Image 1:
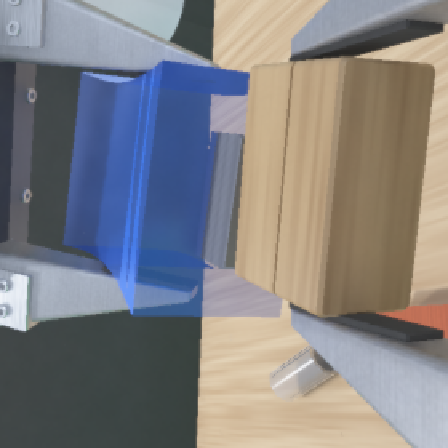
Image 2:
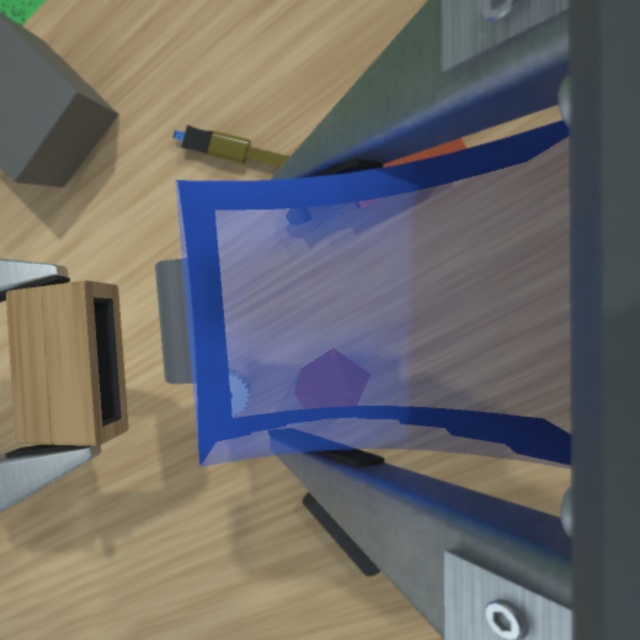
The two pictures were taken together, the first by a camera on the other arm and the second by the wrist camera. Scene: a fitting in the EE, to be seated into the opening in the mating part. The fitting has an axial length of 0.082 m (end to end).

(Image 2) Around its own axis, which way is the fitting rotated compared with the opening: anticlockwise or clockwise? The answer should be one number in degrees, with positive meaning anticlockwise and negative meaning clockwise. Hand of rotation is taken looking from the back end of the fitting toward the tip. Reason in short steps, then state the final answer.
Across its tip, its midline runs from (159,265) to (169,378)
Matched to the opening, that would run from (161,265) to (168,378)
So it's rolled about 4° anticlockwise
Answer: 4
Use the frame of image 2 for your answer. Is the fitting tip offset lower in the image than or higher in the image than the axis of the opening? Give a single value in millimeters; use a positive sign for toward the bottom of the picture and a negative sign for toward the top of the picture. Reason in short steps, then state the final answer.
Tip at (164,322), opening at (107,360)
Gap along the axis ≈ 15.2 mm
Pushed straight in, it lands at (110,326)
Its miss has a component of 33.1 px toward the top of the picture
Scale that way ≈ 3.89 px/mm
Offset = 33.1 / 3.89 = 8.5 mm
Answer: -8.5
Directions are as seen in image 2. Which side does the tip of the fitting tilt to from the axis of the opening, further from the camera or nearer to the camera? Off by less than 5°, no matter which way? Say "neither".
neither
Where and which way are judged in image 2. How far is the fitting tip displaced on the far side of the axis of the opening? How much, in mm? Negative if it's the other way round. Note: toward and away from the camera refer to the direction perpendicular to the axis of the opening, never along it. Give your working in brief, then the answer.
Image 2: tip at (164,322), opening at (107,360)
Image 1: tip at (249,204), opening at (284,173)
Let g be the gap along the axis, d the offset away from image 2's camera, and s the offset downward in image 2
s ≈ -8.5 mm
In image 2 it looks 14.5 mm out along the axis: 0.88 g + 0.47 d + 0.02 s = 14.5
In image 1 it looks 5.8 mm out along the axis: 0.59 g - 0.79 d + 0.13 s = 5.8
Solving: g = 15.3 mm, d = 2.7 mm
Answer: 2.7
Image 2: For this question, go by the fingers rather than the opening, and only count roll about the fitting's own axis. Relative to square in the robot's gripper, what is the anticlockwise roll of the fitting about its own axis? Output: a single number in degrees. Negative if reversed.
3
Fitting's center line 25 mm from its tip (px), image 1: (199,188)
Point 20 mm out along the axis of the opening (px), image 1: (229,163)
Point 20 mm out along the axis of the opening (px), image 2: (182,356)
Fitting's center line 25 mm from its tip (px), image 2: (268,314)
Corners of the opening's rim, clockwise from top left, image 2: (95,301), (111,302), (119,415), (104,422)
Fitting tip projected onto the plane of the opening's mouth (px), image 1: (292,217)
